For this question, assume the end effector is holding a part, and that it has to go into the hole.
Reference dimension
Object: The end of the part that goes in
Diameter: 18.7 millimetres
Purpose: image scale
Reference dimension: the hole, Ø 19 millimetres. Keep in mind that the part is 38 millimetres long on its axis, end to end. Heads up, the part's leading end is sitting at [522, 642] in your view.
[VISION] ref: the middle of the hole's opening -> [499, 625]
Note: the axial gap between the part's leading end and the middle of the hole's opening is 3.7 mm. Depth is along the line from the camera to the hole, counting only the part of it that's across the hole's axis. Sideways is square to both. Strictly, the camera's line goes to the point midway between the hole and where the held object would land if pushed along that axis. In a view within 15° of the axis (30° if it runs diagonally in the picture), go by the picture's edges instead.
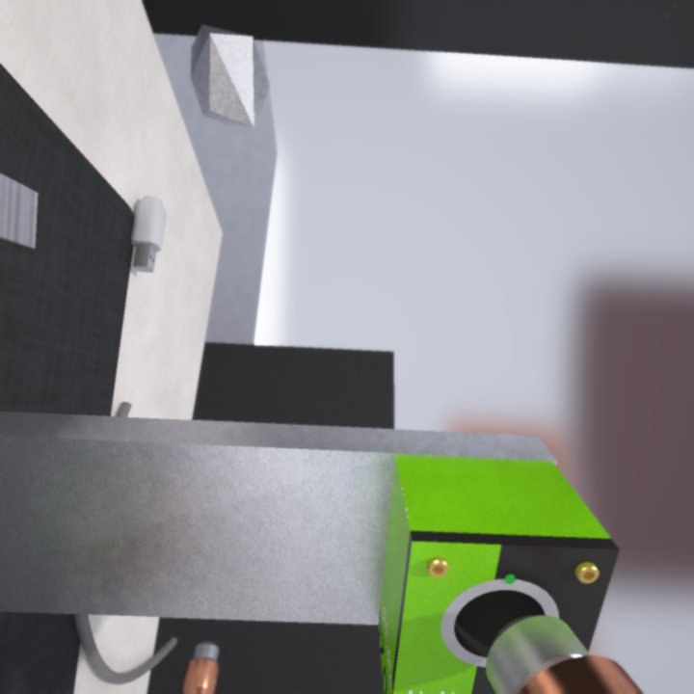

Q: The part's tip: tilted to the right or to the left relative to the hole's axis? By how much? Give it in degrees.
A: Left, 11 degrees
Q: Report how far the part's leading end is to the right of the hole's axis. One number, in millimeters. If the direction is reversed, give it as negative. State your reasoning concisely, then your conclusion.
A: Tip at [522, 642], hole at [499, 625]
Gap along the axis ≈ 3.7 mm
Pushed straight in, it lands at [515, 626]
Its miss has a component of 14.4 px to the right
Scale that way ≈ 4.86 px/mm
Offset = 14.4 / 4.86 = 3.0 mm
Answer: 3.0
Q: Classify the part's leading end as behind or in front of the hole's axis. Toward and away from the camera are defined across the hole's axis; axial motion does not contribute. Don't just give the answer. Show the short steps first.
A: Tip at [522, 642], hole at [499, 625]
Gap along the axis ≈ 3.7 mm
Pushed straight in, it lands at [515, 626]
Its miss has a component of 5.4 px away from the viewer
Scale that way ≈ 3.58 px/mm
Offset = 5.4 / 3.58 = 1.5 mm
Answer: Behind
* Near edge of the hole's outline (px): [487, 592]
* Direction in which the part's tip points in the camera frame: [-0.20, -0.26, 0.95]
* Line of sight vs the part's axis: 56 degrees
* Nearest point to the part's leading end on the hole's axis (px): [505, 641]
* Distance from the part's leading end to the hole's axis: 3.3 mm
